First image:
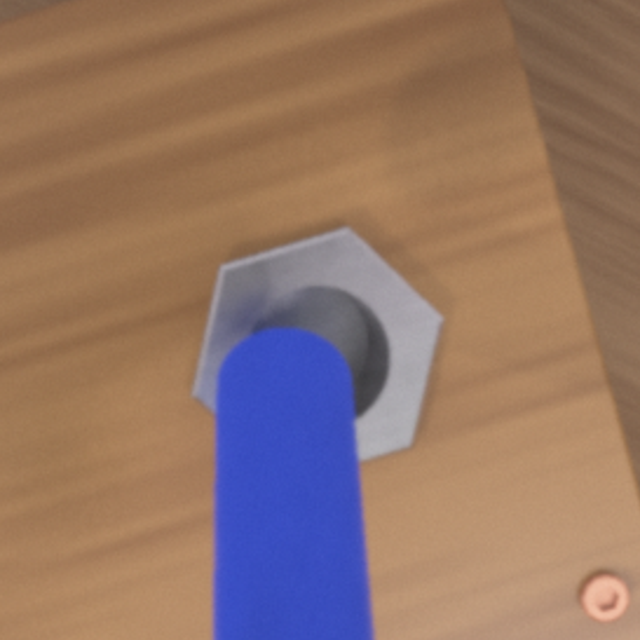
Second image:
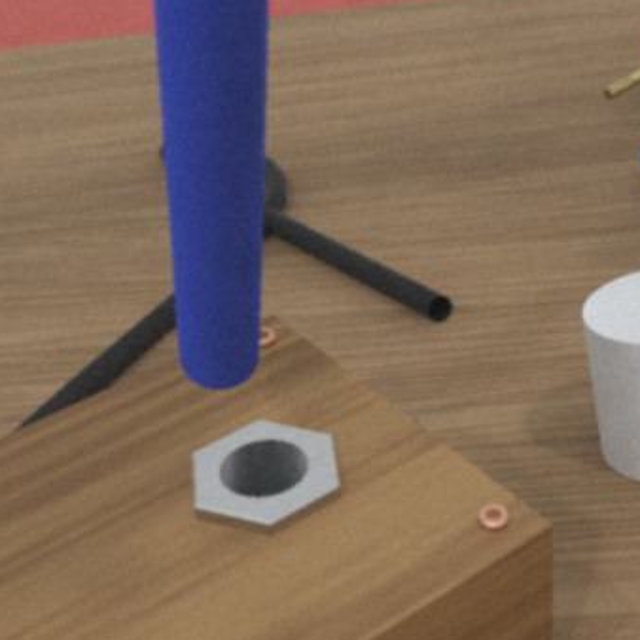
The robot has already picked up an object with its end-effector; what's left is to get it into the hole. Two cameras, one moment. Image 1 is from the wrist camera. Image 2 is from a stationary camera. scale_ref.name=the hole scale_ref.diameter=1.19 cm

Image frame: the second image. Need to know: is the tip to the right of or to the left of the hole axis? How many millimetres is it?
3.4 mm left

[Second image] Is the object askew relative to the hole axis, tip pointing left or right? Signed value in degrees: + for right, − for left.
-4

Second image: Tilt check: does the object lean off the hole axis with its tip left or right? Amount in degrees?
4 degrees left

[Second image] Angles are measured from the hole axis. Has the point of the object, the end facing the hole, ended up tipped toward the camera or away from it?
Away from it

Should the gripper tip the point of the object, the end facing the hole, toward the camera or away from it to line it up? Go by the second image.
Toward the camera

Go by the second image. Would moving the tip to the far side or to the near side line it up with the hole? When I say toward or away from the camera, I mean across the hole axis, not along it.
Far side

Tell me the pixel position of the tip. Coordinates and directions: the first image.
[284, 387]

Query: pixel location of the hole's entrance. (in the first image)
[318, 358]

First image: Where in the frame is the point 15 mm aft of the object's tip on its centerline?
[288, 503]

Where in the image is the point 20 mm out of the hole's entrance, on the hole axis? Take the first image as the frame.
[333, 374]

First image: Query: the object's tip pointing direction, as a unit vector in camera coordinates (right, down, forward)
[-0.05, -0.60, 0.80]

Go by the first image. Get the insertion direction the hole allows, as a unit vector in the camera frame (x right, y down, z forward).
[-0.08, -0.17, 0.98]

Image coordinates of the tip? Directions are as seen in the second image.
[219, 355]

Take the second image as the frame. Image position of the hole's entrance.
[264, 467]

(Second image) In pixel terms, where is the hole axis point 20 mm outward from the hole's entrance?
[246, 348]

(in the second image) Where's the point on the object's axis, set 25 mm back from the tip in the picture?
[217, 249]

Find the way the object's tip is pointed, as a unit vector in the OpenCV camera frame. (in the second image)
[-0.19, 0.48, 0.86]

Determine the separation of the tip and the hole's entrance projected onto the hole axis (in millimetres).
20.6

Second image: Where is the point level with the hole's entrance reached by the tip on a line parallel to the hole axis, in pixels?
[239, 479]

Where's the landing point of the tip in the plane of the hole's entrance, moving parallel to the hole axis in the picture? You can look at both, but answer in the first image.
[274, 369]
